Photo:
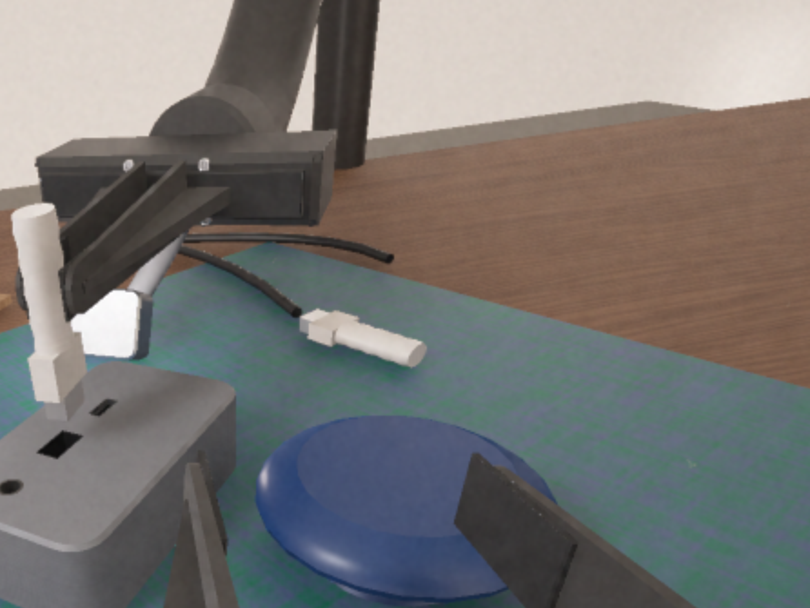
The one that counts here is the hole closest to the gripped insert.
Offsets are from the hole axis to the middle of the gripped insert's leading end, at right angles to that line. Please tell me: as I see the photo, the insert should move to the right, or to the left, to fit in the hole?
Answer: To the left
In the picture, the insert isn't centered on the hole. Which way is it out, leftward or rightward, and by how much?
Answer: Rightward, 4.1 mm
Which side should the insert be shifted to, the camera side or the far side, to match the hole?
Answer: The camera side, 2.4 mm.
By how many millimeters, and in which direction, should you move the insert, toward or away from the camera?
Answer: 2.4 mm toward the camera
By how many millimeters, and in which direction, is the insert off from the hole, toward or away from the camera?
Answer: 2.4 mm away from the camera
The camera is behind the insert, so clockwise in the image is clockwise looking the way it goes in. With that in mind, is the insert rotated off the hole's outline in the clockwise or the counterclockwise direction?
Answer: It's rotated off in the counterclockwise direction.
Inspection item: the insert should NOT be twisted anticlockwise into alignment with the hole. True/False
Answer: True
